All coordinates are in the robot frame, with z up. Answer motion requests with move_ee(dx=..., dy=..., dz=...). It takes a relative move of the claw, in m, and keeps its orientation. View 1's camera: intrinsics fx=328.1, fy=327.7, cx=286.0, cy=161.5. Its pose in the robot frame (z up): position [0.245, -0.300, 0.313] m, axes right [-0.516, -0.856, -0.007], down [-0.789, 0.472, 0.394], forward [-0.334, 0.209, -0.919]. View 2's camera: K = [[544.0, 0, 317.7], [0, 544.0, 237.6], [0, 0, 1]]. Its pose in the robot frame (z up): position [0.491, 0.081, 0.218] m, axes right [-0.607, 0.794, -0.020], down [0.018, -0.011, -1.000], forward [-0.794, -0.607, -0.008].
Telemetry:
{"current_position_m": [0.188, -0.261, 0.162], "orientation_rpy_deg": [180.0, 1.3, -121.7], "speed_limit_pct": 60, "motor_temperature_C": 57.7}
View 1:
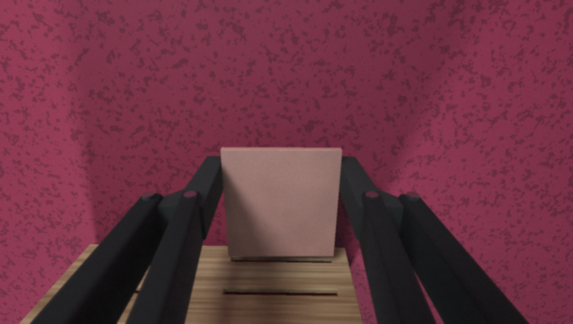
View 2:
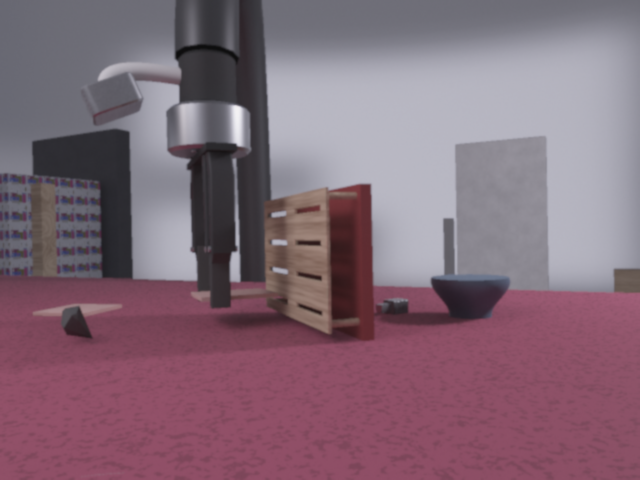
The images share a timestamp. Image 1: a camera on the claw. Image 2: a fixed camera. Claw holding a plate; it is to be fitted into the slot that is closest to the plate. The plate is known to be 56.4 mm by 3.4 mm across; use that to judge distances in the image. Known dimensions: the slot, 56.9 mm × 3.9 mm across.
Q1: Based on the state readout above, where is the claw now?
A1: [0.188, -0.261, 0.162]
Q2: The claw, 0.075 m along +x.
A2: move_ee(dx=0.075, dy=0.000, dz=0.000)
